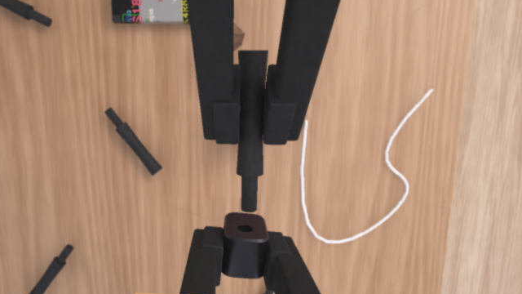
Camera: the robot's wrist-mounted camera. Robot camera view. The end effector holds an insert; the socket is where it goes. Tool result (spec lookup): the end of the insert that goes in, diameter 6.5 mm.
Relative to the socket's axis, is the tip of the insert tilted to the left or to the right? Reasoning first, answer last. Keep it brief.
Tip at (248, 209)
50 mm back along its center line: (252, 82)
If it were straight, that would be at (264, 83)
The difference has a component of 11.9 px to the left
At about 2.74 px/mm, that's 11.9 / 2.74 = 4.3 mm
Its back end leans asin(4.3 / 50) = 5° that way, so its tip points to the right
Final answer: right
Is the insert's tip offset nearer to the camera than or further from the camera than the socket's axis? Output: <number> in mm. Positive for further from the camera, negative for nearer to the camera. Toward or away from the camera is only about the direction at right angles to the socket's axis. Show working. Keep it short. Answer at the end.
Tip at (248, 209), socket at (244, 228)
Gap along the axis ≈ 9.1 mm
Pushed straight in, it lands at (246, 229)
Its miss has a component of 1.1 px nearer to the camera
Scale that way ≈ 1.03 px/mm
Offset = 1.1 / 1.03 = 1.1 mm
Final answer: -1.1
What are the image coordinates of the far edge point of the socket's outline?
(245, 224)
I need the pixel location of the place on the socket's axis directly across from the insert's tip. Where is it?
(247, 208)
